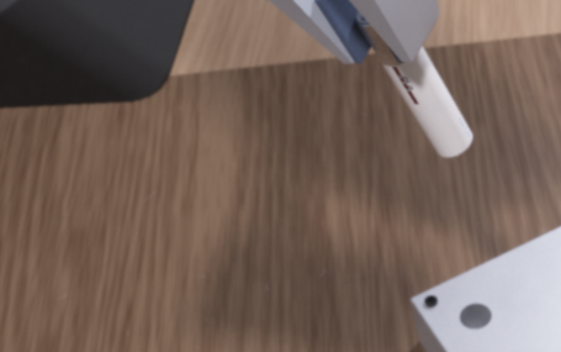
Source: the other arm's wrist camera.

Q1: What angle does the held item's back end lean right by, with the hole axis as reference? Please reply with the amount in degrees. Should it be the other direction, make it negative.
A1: -19
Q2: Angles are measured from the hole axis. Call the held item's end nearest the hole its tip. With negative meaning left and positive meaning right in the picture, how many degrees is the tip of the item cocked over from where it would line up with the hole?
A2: 19°
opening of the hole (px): (475, 316)
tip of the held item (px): (454, 143)
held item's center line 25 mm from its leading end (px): (412, 72)
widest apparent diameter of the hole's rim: 33 px
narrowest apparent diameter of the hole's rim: 26 px
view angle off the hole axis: 37°
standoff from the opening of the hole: 79.1 mm
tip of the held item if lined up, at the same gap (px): (453, 142)
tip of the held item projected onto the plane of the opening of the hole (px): (476, 317)
